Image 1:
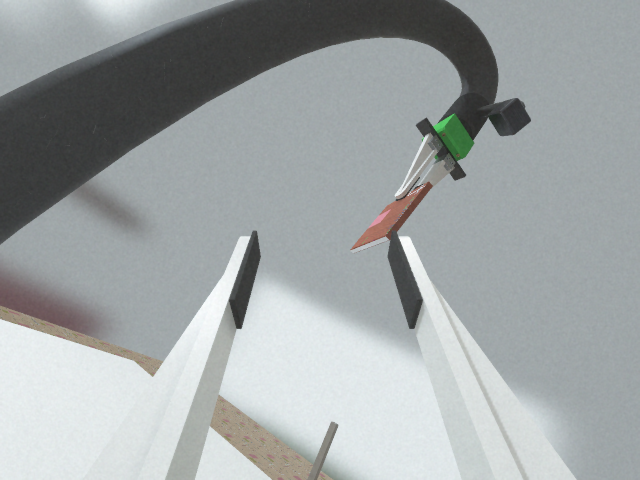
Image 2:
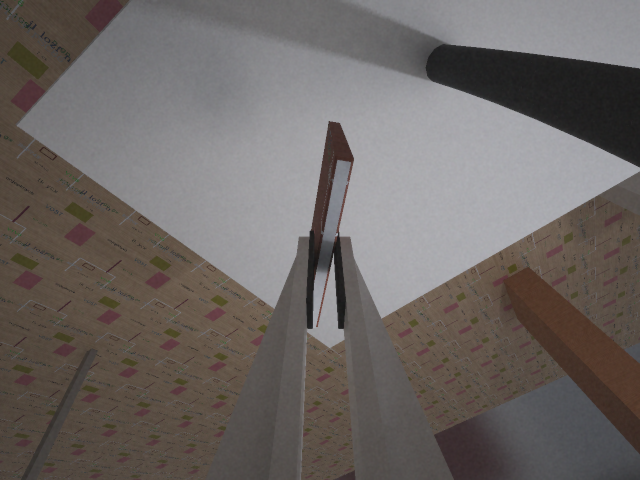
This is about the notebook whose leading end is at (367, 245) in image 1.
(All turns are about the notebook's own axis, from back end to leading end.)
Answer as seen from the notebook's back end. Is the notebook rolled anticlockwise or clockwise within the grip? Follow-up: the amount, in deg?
9° clockwise
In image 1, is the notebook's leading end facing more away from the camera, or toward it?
Toward
